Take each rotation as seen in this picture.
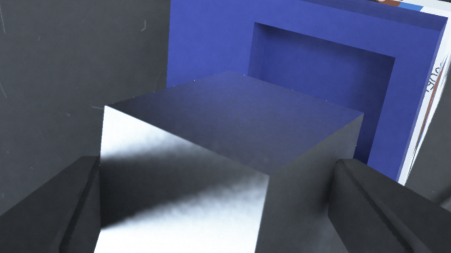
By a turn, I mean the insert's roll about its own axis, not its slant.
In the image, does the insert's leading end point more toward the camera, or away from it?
away
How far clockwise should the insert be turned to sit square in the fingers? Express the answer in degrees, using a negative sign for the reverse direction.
-9
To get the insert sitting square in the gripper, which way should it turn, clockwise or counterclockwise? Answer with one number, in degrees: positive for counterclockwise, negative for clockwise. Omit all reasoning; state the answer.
9
